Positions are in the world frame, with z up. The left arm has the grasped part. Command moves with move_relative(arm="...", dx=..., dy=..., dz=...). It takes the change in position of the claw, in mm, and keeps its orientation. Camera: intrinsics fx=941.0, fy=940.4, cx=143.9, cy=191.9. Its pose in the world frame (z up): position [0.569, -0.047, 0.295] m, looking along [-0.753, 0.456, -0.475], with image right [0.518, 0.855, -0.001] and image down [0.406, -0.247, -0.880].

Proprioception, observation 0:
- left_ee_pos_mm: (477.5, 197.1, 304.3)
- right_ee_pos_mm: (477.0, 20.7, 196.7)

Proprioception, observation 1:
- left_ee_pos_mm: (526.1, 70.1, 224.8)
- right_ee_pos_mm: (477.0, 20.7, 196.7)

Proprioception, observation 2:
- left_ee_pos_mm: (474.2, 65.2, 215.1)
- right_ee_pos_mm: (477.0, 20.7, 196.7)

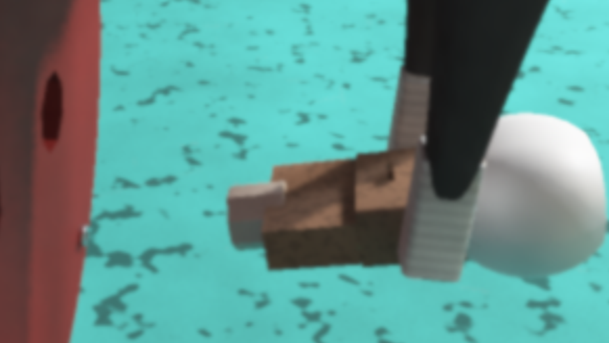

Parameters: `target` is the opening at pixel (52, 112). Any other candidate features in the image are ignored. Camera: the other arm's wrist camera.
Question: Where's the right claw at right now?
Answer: (477.0, 20.7, 196.7)
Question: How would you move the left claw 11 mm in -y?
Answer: move_relative(arm="left", dx=0.0, dy=-11.0, dz=0.0)
